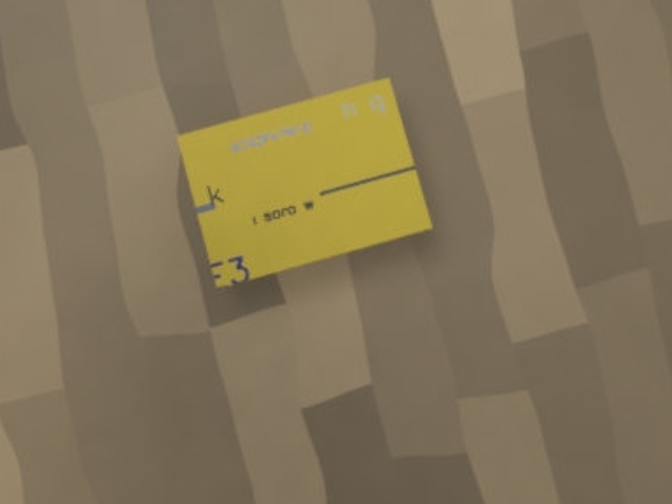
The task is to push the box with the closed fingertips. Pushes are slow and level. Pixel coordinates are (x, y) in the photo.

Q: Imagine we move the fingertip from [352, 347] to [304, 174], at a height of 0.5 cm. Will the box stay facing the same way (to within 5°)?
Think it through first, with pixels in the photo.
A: In the photo, it goes mostly up.
The center of mass is at [306, 185].
The push's line passes through the center of mass.
Pushing up, through the center of mass, slides it with almost no turn.
Answer: Yes.
